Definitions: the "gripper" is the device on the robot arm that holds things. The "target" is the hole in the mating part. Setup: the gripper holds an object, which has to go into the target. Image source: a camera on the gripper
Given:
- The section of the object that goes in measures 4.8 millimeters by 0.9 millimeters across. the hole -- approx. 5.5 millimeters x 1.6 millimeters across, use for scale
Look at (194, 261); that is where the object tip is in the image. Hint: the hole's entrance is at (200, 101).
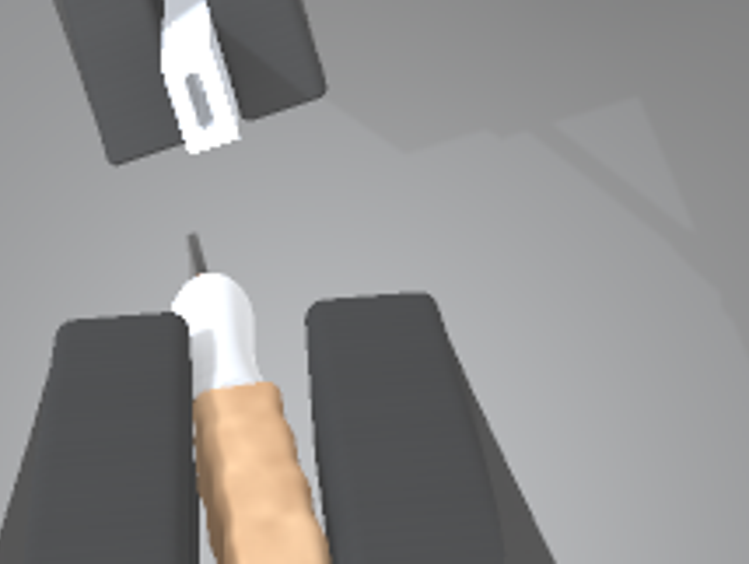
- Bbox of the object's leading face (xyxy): [187, 232, 201, 291]
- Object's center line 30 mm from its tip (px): (256, 507)
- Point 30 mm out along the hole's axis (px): (202, 242)
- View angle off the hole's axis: 20 deg
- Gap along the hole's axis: 25.1 mm
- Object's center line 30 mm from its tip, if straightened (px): (195, 491)
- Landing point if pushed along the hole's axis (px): (193, 140)

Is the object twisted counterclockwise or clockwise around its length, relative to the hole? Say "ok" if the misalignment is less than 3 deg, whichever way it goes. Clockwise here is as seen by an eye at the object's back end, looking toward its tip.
Clockwise

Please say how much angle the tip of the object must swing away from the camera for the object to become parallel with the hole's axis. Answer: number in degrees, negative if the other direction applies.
2

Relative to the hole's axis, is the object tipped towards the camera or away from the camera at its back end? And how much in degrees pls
Away, 2 deg

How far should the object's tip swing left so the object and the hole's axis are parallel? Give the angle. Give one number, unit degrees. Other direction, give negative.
-7

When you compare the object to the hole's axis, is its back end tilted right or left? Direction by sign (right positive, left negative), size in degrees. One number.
7

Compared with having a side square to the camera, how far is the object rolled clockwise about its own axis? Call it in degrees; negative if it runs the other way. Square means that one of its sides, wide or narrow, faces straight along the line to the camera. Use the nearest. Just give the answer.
10

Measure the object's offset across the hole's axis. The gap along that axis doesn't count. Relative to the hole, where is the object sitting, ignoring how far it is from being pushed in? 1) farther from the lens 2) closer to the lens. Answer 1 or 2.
1

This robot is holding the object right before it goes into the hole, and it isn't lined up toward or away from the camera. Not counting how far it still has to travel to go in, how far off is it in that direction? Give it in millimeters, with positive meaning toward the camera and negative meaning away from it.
-3.7 mm
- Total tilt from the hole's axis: 8 deg
